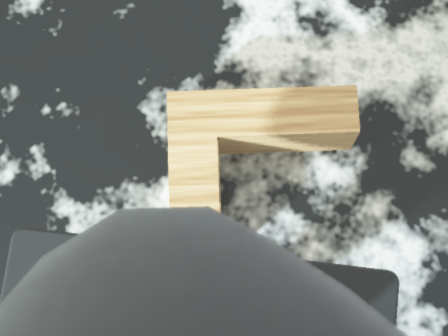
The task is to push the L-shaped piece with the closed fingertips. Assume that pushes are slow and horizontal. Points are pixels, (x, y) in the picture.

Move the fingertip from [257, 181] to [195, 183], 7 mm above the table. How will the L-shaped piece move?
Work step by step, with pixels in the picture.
In the picture, it goes mostly left.
The center of mass is at [237, 152].
The push's line passes below the center of mass.
Pushing left, below the center of mass, turns it clockwise.
Answer: It slides, and turns clockwise by about 10° (seen from above).
